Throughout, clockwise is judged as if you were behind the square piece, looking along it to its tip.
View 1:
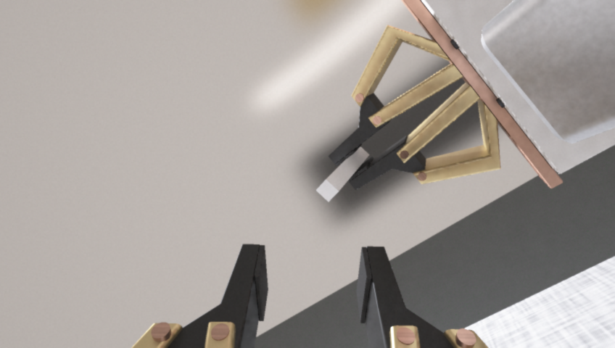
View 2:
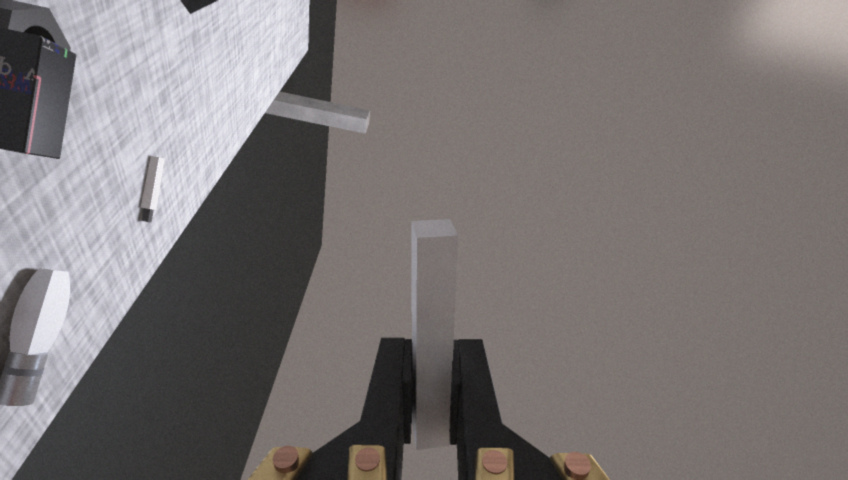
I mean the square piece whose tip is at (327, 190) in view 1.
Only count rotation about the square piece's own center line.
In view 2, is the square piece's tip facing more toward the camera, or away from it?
toward
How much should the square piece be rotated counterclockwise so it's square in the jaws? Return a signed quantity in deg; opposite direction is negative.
10
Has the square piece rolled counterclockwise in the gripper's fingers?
no
